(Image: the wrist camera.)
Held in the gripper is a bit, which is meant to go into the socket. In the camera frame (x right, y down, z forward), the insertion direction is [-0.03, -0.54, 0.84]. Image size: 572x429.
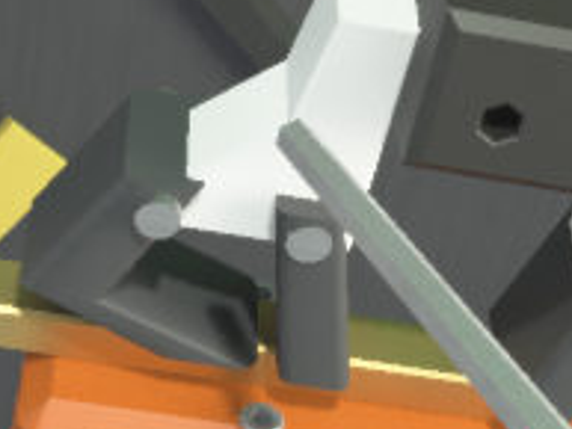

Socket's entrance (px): (500, 124)
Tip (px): (292, 135)
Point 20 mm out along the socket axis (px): (536, 248)
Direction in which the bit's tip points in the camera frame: [-0.39, -0.51, 0.77]
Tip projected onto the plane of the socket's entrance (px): (290, 112)

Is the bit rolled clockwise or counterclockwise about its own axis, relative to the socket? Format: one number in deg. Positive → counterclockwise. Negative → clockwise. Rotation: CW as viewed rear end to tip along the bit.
-2

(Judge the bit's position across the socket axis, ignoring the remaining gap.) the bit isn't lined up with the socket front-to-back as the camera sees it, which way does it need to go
back, away from the camera

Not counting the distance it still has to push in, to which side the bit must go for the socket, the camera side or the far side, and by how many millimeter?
To the far side, 5.3 mm.

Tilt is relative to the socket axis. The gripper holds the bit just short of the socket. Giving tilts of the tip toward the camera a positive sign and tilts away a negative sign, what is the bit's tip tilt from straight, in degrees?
+5°

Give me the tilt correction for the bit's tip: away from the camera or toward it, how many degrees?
Away from the camera, 5°

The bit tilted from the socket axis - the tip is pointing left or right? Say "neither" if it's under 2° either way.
Left
